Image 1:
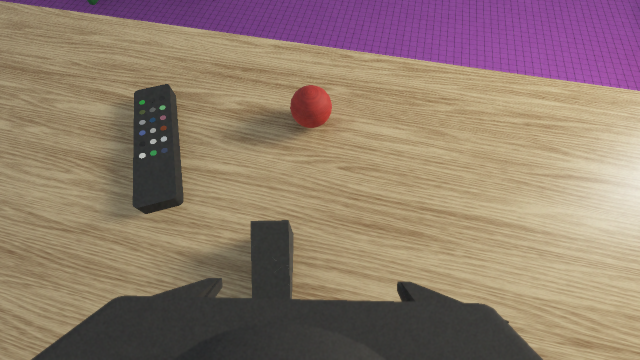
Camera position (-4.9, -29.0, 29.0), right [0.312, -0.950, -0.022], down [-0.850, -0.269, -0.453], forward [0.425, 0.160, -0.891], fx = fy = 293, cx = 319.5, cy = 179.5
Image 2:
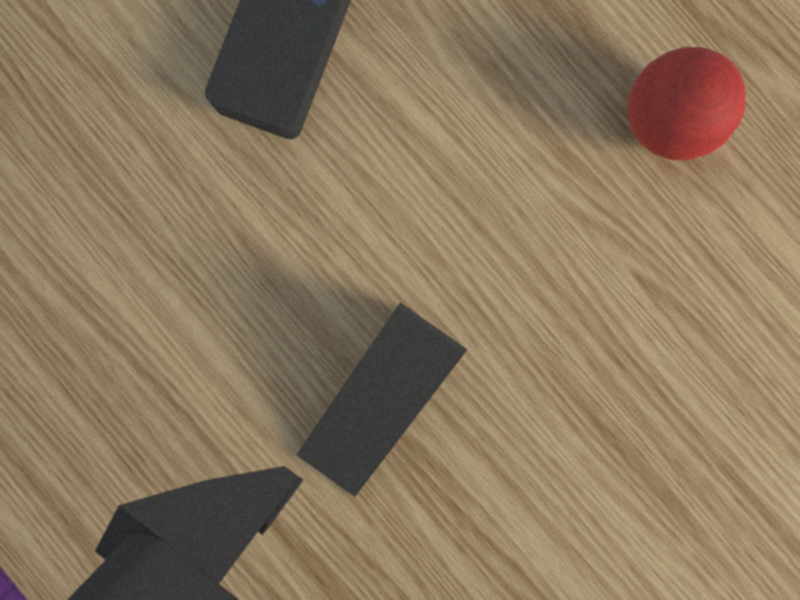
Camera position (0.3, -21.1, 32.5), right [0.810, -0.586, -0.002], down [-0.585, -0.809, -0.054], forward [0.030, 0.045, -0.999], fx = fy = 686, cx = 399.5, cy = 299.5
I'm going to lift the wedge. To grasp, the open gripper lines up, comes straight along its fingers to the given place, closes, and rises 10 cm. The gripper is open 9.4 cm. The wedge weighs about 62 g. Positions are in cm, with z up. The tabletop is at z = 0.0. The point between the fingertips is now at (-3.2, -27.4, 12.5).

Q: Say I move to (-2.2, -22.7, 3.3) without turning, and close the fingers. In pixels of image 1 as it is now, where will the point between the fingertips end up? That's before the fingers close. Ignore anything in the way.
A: (267, 269)

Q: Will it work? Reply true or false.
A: false
